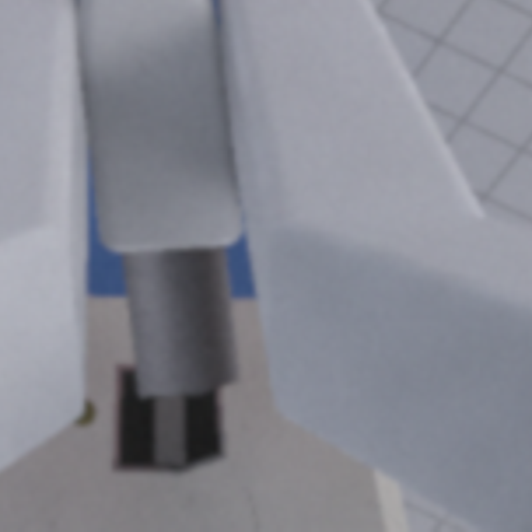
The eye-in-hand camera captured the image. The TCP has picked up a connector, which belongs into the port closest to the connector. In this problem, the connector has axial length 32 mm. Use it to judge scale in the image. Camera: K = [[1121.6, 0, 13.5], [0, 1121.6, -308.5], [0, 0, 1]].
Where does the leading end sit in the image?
[188, 360]

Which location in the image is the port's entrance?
[168, 417]

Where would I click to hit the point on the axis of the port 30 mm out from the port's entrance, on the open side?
[142, 85]

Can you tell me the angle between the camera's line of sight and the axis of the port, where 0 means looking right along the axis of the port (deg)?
40

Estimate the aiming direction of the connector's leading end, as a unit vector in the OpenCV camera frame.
[0.12, 0.99, 0.05]

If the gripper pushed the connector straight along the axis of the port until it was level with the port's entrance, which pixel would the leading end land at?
[192, 425]

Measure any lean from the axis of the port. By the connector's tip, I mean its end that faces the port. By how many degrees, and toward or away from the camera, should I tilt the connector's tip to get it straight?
14 degrees, away from the camera.

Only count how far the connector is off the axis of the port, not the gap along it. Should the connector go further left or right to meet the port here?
left

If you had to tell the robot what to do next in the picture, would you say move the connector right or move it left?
I'd say move it left.

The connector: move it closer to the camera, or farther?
Farther

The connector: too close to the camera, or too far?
Too close

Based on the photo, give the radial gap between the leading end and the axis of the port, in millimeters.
2
